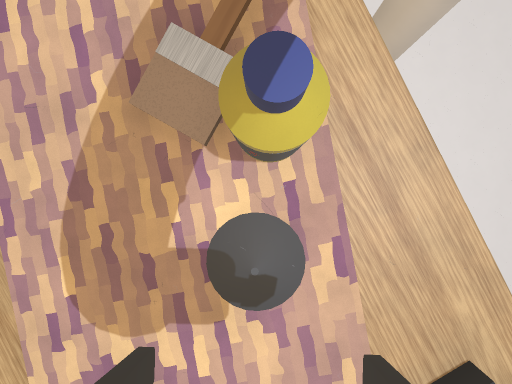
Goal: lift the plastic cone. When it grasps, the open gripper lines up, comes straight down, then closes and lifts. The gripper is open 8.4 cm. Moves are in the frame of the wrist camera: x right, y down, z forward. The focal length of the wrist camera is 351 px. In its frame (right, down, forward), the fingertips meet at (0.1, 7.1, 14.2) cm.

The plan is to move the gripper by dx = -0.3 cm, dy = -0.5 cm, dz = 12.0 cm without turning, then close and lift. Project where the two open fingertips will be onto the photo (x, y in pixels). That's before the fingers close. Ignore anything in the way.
(196, 278) and (309, 282)

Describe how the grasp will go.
It slips out of the fingers as they lift.

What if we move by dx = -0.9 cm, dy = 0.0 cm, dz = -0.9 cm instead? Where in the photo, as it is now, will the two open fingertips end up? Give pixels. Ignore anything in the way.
(124, 375) and (347, 383)
